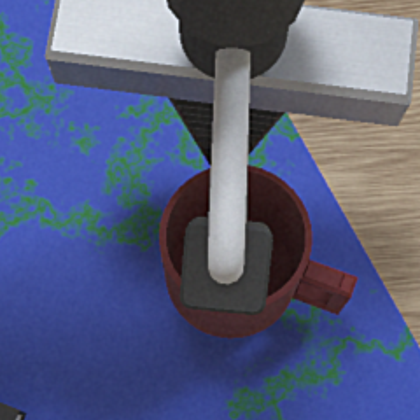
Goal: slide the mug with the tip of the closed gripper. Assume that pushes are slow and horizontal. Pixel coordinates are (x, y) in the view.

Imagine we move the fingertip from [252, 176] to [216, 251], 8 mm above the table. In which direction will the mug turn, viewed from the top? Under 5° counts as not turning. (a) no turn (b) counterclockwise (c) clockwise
b
